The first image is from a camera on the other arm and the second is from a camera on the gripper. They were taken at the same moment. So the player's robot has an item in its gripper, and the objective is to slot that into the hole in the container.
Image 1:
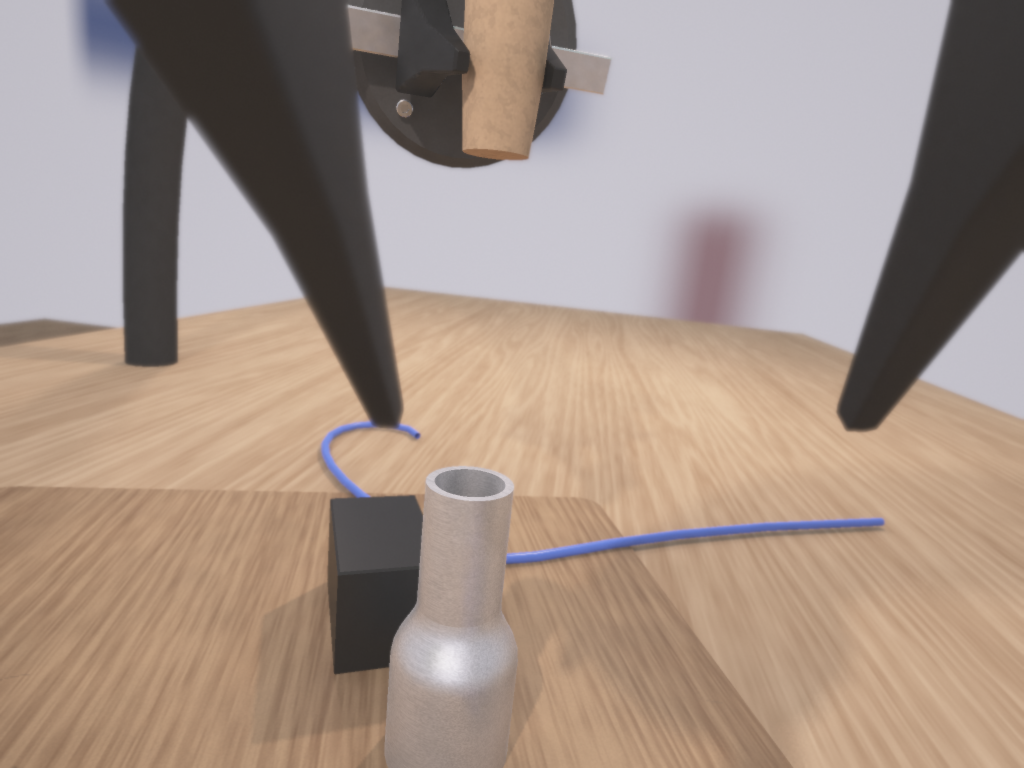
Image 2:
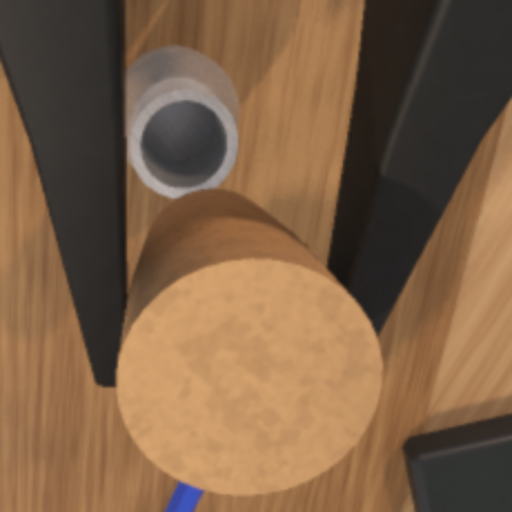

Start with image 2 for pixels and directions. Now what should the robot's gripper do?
Move the item 1.0 mm right. Then push it straight in.
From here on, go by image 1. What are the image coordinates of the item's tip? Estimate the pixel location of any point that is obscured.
(495, 154)
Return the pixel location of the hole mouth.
(470, 482)
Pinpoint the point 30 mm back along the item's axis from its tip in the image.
(508, 12)
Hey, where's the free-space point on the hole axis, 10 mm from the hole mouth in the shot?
(473, 446)
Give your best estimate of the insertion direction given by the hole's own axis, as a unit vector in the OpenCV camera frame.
[-0.10, 0.97, 0.22]
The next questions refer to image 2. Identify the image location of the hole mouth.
(183, 145)
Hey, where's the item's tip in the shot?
(209, 254)
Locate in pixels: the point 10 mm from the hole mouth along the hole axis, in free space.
(186, 152)
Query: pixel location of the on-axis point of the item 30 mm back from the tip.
(240, 360)
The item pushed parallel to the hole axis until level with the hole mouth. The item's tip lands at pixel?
(179, 147)
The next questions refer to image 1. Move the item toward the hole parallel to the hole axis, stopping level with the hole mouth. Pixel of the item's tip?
(466, 482)
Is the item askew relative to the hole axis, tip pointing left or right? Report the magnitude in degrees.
0°
